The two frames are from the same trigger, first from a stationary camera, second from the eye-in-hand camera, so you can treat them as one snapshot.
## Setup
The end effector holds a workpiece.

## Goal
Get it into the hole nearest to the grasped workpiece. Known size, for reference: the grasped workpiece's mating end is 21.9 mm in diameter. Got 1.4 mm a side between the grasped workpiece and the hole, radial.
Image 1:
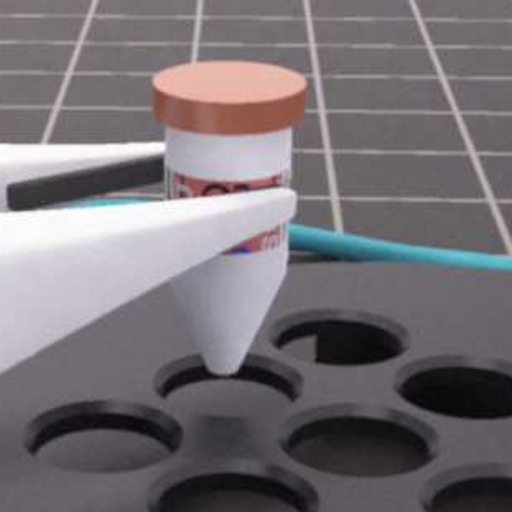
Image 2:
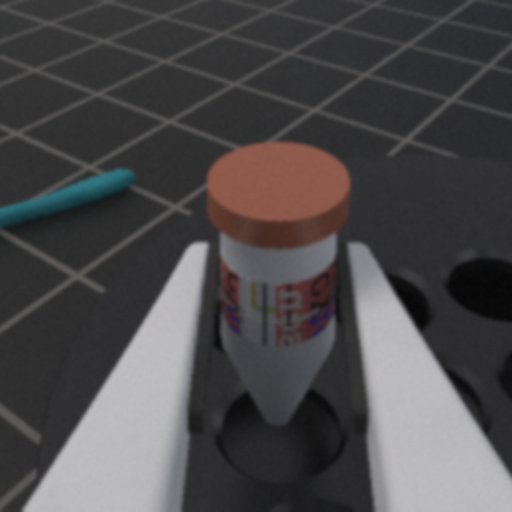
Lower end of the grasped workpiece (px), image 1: (222, 368)
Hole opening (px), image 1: (228, 382)
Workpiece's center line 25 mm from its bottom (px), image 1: (225, 240)
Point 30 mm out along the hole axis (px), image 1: (231, 229)
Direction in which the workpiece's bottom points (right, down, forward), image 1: [0.00, 0.92, 0.40]
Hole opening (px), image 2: (280, 422)
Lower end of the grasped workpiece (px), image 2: (277, 414)
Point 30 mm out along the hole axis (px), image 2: (281, 298)
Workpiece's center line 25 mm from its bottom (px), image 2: (277, 310)
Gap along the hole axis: 3 mm
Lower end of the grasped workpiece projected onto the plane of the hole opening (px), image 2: (277, 425)
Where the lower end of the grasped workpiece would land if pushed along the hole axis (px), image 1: (222, 382)

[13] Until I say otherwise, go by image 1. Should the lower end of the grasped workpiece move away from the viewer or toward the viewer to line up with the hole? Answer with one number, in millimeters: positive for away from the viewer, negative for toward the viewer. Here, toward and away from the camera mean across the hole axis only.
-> 0

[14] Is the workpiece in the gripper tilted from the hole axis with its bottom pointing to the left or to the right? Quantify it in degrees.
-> 0.1 deg left

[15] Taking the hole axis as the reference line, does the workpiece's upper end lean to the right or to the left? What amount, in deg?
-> 0.1 deg right
